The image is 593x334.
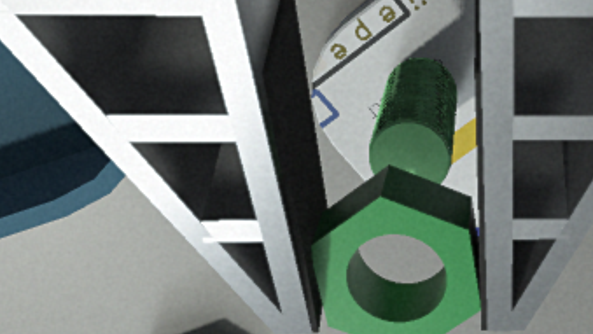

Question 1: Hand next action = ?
Shift the held hex nut 1 mm left and 4 mm closer to the camera. Then push it straight on.
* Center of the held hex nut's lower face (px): (404, 242)
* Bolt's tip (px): (409, 159)
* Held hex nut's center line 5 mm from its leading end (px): (400, 263)
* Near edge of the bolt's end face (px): (415, 121)
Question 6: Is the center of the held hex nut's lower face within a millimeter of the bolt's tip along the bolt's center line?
No
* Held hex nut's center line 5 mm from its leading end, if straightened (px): (401, 263)
